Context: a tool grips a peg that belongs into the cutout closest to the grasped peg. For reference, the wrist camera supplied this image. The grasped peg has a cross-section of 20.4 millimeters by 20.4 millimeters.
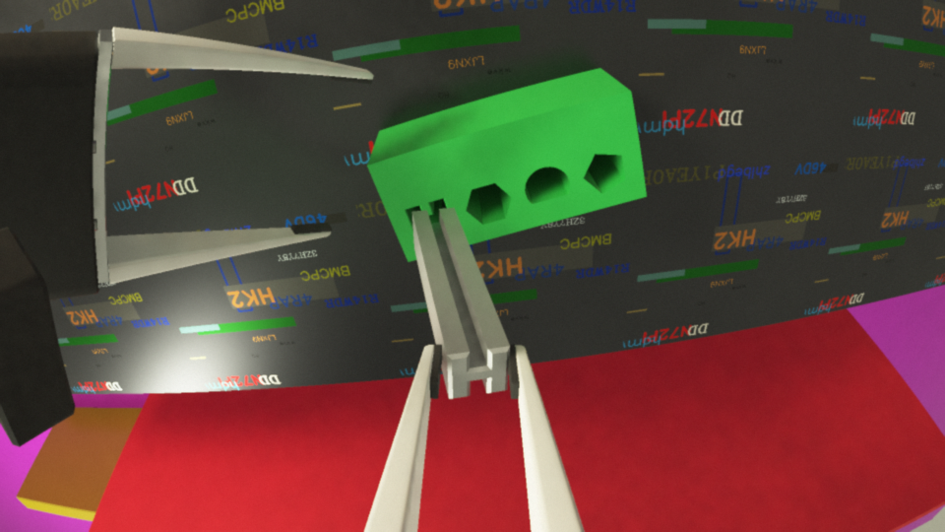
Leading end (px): (433, 227)
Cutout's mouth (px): (430, 220)
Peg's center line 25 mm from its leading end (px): (441, 252)
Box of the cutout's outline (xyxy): [407, 198, 454, 242]
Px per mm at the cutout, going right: 1.9
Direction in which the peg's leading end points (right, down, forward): [-0.21, -0.53, 0.82]
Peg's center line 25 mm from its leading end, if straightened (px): (432, 254)
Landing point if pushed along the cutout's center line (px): (434, 209)
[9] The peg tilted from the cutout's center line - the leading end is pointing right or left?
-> Left
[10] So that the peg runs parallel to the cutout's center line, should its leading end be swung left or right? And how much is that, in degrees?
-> 9° right
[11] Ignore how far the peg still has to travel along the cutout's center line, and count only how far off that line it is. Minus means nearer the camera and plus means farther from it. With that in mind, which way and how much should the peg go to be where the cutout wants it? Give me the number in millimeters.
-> +7.1 mm
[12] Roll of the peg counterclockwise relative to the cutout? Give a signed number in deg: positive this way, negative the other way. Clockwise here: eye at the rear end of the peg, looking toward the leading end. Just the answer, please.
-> -17
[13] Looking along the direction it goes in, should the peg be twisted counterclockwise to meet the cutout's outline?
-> Yes.
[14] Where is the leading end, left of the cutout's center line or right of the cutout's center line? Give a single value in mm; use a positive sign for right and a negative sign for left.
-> 1.5
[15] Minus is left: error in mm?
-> 1.5 mm
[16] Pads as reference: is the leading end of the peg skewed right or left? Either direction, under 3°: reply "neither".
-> Left
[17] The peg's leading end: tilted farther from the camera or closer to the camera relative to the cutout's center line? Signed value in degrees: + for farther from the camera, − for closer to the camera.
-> 2
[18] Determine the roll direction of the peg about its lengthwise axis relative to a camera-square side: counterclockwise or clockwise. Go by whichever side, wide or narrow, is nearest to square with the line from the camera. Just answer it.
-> Clockwise
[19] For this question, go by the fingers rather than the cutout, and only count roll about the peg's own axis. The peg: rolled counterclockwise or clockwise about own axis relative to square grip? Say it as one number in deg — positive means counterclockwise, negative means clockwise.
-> 0
